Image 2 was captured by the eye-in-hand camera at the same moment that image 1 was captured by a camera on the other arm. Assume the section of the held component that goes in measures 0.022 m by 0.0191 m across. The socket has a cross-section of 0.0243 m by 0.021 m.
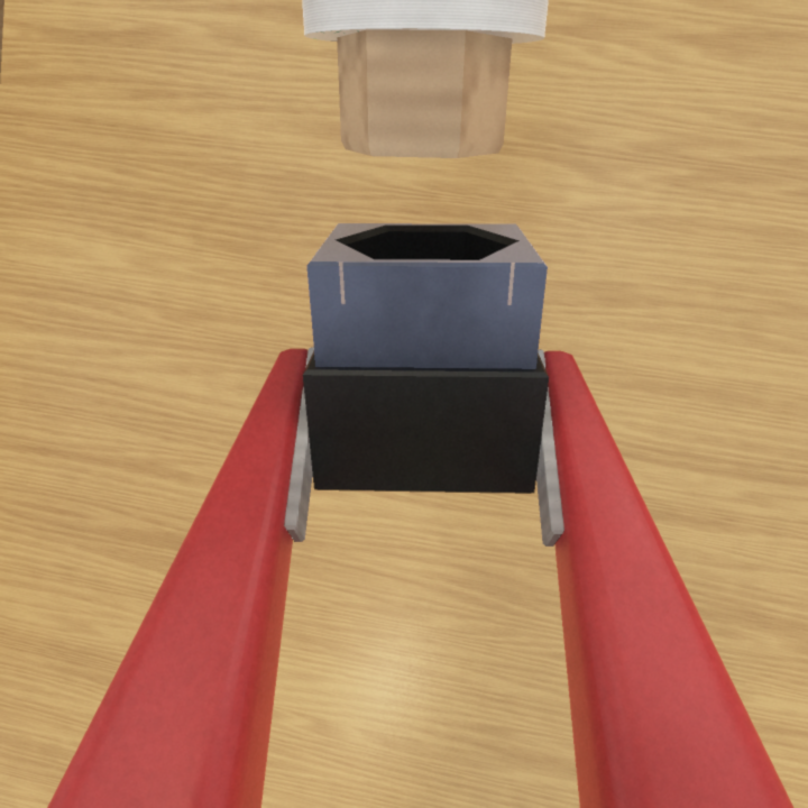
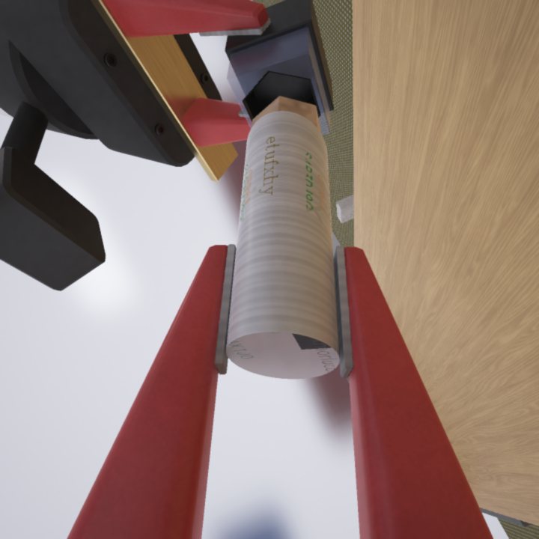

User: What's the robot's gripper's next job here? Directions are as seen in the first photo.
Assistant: Twist the held component 5° counterclockwise, as seen from its tail end. Shift the held component 1 mm right and 2 mm towards the camera. Then slide it straight in.
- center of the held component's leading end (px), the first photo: (421, 151)
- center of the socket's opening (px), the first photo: (426, 240)
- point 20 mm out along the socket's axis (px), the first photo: (428, 76)
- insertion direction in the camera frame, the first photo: [0.00, 0.88, 0.47]
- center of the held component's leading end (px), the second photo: (288, 126)
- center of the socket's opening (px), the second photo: (282, 108)
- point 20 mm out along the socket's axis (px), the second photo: (280, 149)
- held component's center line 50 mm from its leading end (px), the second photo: (285, 265)
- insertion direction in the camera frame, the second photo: [0.03, -0.85, 0.53]
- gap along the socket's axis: 11 mm
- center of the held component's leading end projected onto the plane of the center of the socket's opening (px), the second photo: (288, 103)
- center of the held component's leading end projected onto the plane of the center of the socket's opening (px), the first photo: (420, 236)
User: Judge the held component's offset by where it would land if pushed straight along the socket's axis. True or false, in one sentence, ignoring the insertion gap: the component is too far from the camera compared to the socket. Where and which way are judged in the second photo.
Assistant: False, it is not too far from the camera.
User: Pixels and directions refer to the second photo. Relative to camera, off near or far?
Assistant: Near
